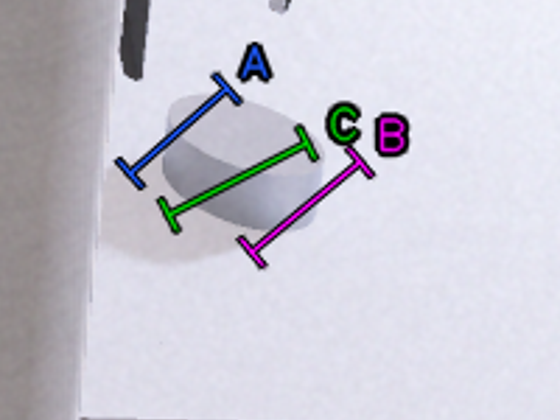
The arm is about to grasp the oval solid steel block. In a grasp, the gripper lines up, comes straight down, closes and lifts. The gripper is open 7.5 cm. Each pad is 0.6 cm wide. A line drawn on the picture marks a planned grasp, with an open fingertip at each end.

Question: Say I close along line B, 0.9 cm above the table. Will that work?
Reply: No
